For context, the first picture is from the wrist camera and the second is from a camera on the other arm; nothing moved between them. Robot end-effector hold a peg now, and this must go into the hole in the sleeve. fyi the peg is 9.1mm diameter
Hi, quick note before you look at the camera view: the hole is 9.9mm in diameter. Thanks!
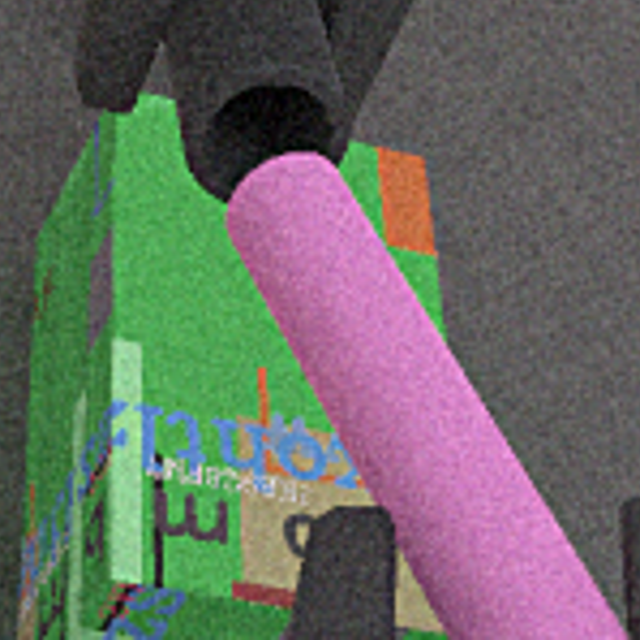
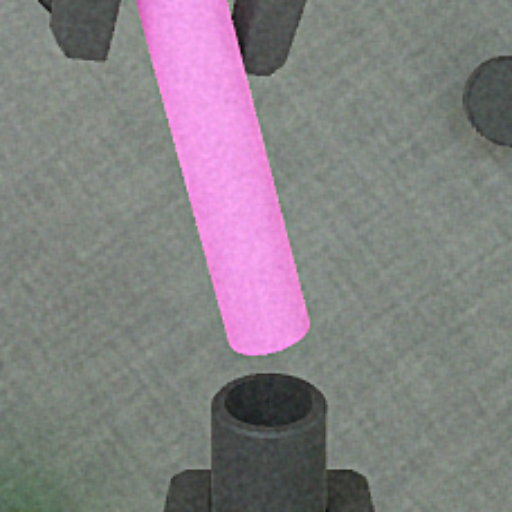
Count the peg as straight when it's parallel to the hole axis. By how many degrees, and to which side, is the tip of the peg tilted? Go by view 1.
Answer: 11.8° to the left
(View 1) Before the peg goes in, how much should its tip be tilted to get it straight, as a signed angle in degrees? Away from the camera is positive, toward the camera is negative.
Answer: +6.8°
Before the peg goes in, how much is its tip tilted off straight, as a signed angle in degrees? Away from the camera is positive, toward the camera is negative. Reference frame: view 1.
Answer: -6.8°
